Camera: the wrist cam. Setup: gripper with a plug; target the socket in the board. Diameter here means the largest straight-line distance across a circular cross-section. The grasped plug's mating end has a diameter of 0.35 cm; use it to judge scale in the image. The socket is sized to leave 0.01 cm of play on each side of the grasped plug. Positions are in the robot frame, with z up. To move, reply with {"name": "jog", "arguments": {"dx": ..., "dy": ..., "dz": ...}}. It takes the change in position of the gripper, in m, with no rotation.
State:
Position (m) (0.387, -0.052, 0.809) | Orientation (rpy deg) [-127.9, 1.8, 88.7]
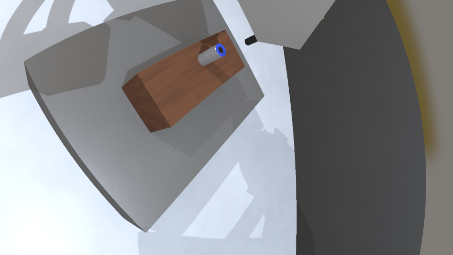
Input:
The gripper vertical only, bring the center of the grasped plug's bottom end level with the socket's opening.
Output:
{"name": "jog", "arguments": {"dx": 0.000, "dy": 0.000, "dz": -0.018}}

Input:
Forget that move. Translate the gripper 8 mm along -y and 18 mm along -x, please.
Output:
{"name": "jog", "arguments": {"dx": -0.018, "dy": -0.008, "dz": 0.000}}

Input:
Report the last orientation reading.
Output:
[-127.9, 1.8, 88.7]
